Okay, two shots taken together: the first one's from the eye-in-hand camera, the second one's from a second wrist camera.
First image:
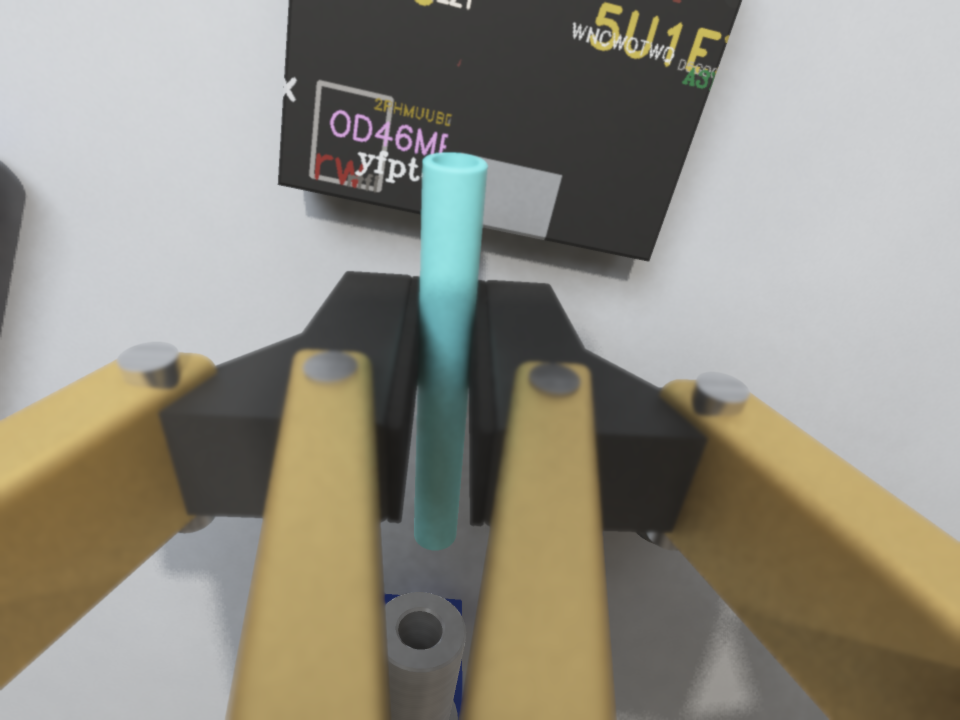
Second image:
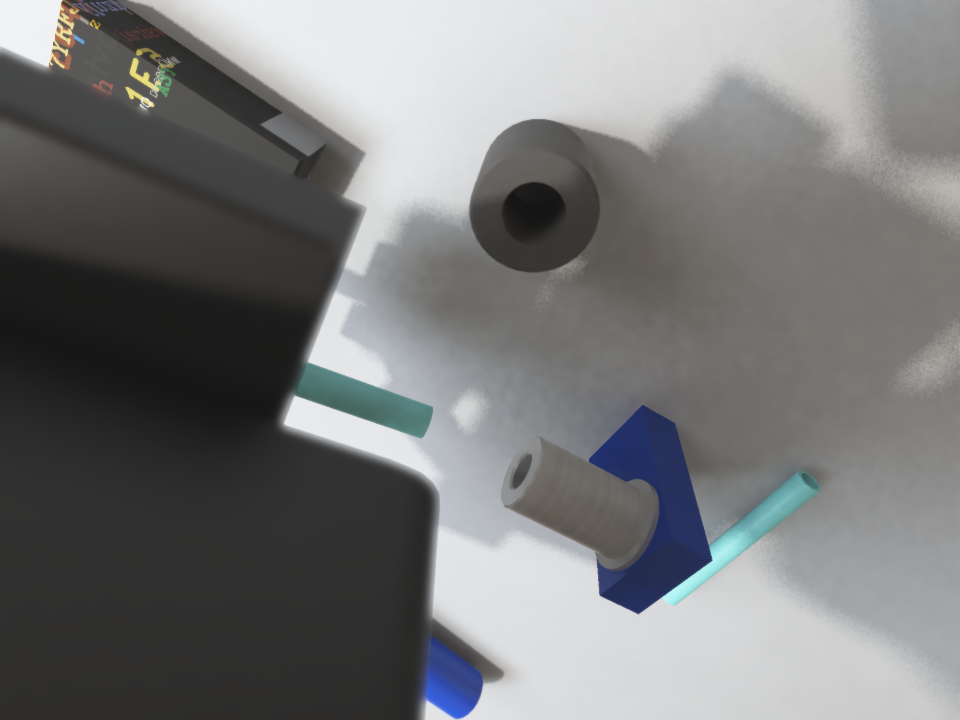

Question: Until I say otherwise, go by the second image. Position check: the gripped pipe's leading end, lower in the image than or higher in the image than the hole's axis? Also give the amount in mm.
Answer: 0.0 mm
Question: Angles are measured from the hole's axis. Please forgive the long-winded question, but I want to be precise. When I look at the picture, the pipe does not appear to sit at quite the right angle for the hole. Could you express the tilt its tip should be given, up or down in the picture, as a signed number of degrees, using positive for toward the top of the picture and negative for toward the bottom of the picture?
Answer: -8°
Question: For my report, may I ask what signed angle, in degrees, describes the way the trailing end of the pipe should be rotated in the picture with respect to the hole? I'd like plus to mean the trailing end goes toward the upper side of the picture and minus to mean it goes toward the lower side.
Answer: +8°
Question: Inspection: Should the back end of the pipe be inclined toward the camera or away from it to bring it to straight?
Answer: The back end should be inclined 2° away from the camera.
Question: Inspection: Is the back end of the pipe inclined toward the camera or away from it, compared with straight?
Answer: The back end is inclined 2° toward the camera.
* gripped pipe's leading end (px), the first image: [435, 533]
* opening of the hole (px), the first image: [420, 627]
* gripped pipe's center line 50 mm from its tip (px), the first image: [451, 227]
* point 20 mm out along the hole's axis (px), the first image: [434, 541]
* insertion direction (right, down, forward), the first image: [-0.15, 0.88, 0.44]
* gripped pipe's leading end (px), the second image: [426, 422]
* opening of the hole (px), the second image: [520, 470]
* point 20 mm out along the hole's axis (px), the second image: [434, 426]
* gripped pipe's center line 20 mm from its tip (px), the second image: [327, 388]
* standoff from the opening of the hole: 21.9 mm
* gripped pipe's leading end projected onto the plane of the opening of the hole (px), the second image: [520, 470]
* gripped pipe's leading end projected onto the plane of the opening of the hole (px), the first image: [420, 628]
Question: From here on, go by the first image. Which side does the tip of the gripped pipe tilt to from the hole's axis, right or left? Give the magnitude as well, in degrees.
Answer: right, 4°
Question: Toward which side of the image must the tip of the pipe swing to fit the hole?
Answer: Left
